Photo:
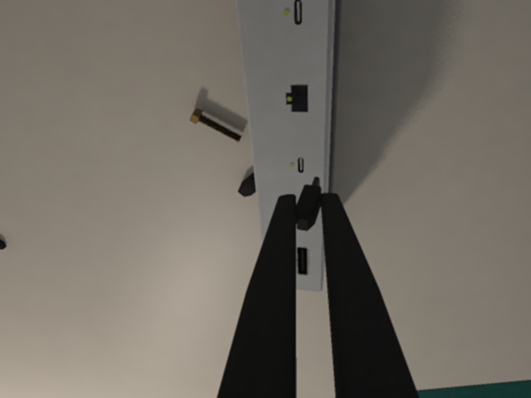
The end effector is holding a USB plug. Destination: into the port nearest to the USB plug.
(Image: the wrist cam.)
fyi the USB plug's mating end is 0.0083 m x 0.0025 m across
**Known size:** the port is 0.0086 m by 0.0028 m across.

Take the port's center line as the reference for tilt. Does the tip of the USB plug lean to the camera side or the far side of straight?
It leans to the camera side, by 5.7°.
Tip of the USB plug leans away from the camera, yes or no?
No
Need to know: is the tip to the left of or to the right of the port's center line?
Right
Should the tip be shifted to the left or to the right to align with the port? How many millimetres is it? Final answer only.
Left, 9 mm
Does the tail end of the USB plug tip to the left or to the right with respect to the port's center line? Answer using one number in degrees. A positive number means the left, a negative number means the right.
8.1
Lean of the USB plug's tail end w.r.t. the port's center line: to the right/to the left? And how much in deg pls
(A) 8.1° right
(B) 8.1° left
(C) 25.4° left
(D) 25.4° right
B
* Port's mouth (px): (300, 165)
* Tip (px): (317, 183)
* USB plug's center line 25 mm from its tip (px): (302, 223)
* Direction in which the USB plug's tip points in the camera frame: [0.32, -0.67, 0.67]
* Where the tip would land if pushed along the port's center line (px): (319, 167)
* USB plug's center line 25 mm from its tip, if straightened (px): (311, 221)
